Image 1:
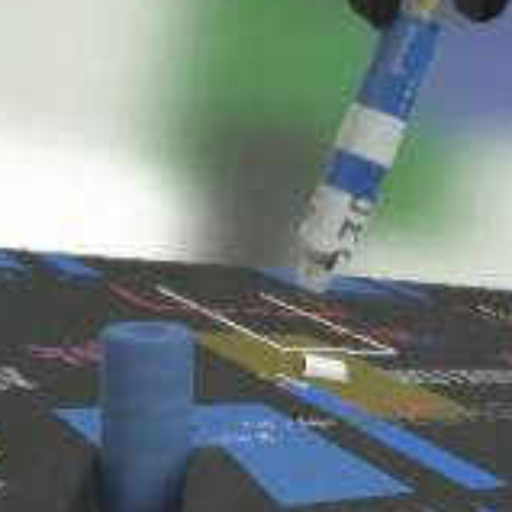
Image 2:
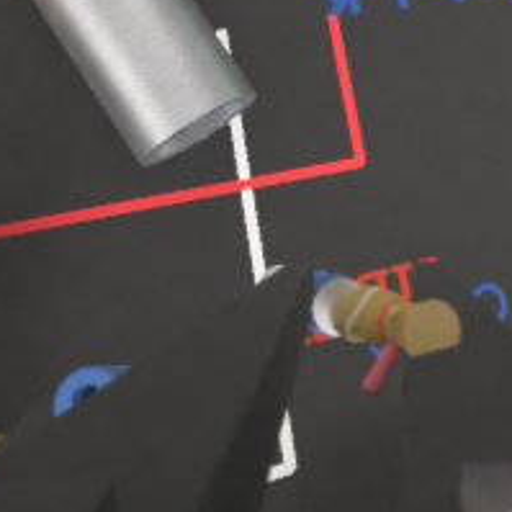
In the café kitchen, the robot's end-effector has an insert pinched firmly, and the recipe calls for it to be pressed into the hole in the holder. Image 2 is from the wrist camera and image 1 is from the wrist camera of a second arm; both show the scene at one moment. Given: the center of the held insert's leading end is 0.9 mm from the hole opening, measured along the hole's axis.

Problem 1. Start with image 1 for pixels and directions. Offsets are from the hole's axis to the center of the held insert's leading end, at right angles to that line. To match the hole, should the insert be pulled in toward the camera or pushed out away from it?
Pulled in

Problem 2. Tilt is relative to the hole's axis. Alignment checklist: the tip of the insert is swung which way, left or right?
left
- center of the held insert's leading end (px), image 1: (309, 287)
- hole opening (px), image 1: (147, 329)
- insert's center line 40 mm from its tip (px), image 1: (416, 20)
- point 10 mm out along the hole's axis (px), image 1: (148, 241)
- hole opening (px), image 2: (86, 399)
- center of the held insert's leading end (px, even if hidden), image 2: (272, 287)
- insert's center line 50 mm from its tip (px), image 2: (364, 313)
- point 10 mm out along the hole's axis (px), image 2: (67, 401)
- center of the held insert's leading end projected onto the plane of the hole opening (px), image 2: (272, 287)
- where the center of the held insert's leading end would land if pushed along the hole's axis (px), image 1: (309, 293)
